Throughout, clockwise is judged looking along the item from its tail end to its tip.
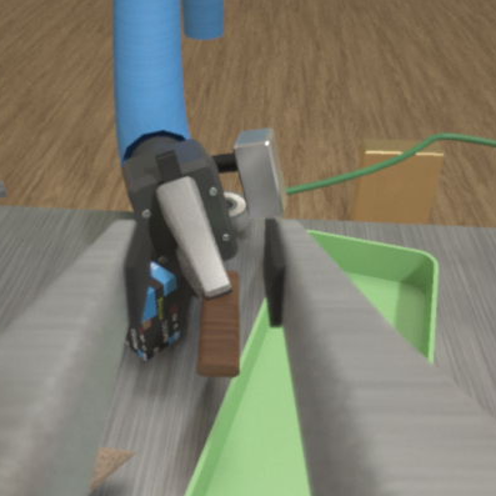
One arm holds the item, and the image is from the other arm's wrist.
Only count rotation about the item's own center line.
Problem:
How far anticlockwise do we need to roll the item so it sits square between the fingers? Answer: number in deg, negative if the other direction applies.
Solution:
-16
